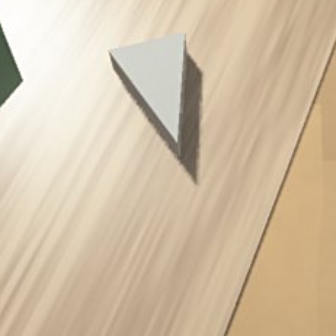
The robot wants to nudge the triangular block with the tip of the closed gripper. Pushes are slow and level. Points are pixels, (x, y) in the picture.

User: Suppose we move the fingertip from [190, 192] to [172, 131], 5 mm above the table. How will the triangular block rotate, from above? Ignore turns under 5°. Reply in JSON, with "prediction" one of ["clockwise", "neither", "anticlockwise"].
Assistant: {"prediction": "neither"}
